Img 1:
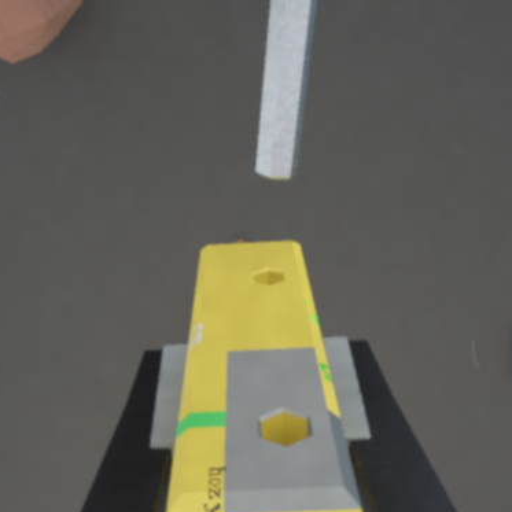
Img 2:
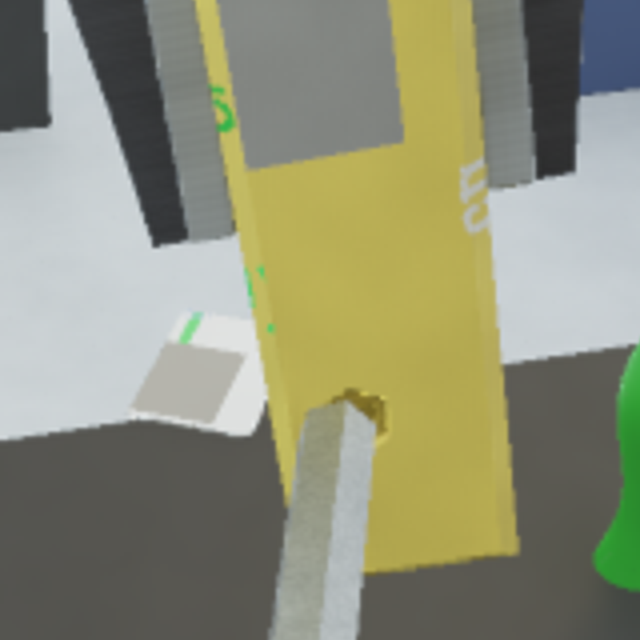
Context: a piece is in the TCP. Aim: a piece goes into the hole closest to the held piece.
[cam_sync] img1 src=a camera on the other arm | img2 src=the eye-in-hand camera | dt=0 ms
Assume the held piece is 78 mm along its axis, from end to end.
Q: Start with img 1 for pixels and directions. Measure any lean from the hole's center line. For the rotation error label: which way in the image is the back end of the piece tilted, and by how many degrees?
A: Right, 7°
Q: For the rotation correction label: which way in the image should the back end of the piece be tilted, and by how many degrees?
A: Left, 7°
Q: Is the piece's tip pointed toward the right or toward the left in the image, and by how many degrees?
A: Toward the left, 7°
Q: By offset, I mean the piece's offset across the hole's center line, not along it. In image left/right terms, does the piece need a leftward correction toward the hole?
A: Yes
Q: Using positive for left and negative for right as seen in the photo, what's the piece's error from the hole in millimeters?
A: -2 mm
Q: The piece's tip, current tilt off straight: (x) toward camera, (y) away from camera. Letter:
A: x
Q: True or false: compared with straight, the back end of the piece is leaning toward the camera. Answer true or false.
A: false
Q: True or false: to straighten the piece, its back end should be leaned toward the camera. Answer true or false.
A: true
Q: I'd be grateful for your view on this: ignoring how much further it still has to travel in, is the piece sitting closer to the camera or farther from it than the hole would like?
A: closer
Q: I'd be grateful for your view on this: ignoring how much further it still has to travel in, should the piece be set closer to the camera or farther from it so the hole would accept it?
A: farther
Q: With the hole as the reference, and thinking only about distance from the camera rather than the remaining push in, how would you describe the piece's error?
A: Closer to the camera than the target
